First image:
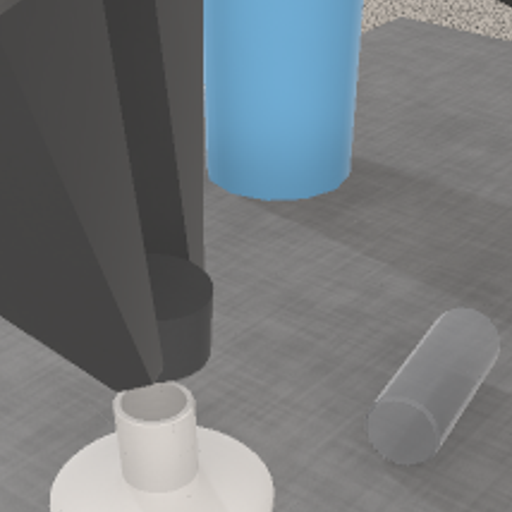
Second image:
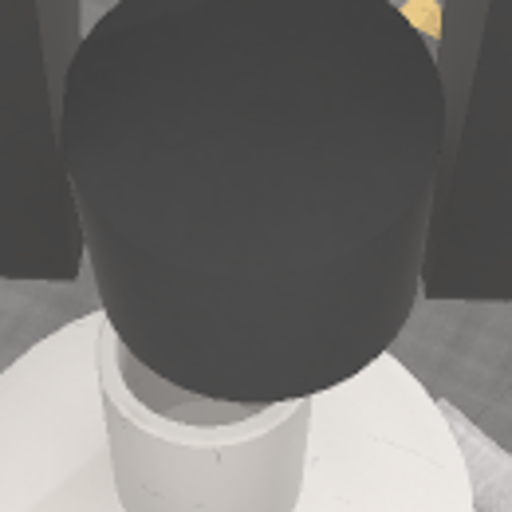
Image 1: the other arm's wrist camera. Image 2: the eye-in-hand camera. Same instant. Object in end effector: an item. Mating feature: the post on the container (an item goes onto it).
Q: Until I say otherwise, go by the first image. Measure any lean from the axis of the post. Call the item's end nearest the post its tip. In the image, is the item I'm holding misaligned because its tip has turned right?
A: No
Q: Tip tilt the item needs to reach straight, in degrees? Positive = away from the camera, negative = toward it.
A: -5°
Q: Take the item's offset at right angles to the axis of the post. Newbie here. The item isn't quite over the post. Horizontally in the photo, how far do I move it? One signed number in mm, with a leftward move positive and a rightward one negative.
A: +1 mm
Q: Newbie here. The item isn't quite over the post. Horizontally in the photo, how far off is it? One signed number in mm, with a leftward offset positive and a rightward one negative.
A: -1 mm
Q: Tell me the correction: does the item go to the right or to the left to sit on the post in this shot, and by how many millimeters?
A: To the left, 1 millimeter
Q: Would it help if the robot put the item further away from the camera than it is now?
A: No
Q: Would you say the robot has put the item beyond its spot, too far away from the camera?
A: Yes
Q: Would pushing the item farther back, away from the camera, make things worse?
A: Yes
